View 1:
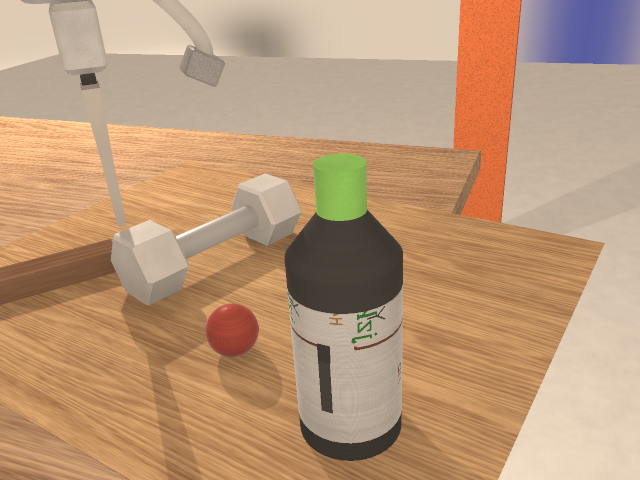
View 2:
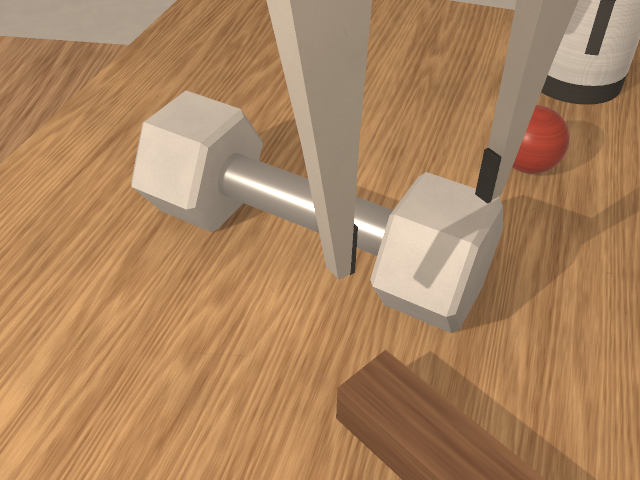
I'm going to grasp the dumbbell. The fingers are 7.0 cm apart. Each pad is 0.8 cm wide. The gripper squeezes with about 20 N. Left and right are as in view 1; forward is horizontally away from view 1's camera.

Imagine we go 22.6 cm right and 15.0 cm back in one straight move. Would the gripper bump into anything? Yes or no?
Yes
